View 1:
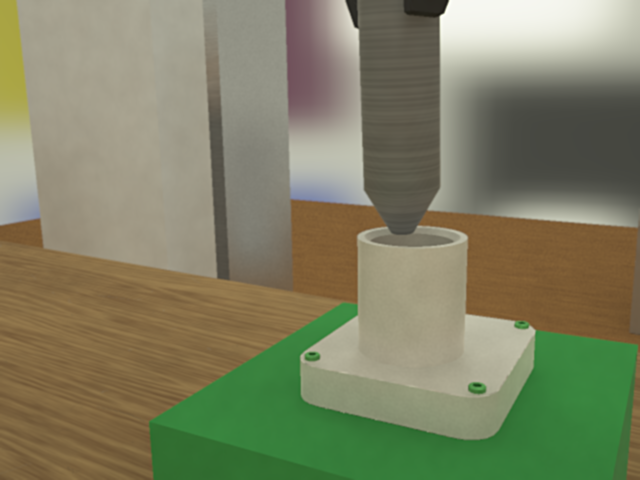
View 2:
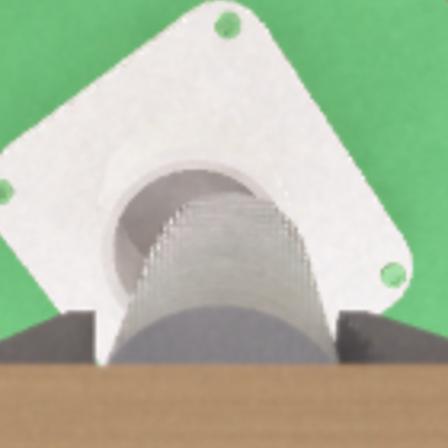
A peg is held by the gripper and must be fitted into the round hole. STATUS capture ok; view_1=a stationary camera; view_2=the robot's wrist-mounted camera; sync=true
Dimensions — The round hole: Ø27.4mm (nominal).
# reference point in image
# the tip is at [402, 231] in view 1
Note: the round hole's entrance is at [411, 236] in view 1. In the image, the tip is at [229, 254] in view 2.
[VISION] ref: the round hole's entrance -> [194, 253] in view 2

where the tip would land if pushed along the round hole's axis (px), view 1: [402, 233]

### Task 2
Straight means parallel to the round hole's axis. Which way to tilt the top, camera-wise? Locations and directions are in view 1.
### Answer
Away from the camera.

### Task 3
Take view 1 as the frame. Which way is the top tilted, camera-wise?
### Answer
Toward the camera.

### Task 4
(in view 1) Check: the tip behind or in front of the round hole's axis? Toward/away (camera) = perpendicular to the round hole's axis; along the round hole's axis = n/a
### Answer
behind

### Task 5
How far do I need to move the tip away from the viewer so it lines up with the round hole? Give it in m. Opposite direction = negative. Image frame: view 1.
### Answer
-0.005
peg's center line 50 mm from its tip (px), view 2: [225, 333]

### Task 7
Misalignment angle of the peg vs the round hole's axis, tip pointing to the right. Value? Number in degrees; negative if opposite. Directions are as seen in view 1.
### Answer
1
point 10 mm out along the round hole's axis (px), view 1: [412, 205]
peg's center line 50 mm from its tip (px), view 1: [399, 77]
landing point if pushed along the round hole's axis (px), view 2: [229, 253]
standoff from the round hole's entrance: 0.001 m
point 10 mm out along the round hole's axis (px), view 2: [195, 269]
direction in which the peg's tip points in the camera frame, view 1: [0.05, 0.96, 0.29]
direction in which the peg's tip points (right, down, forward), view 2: [0.11, -0.29, 0.95]

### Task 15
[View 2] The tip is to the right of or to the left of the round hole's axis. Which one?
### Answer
right
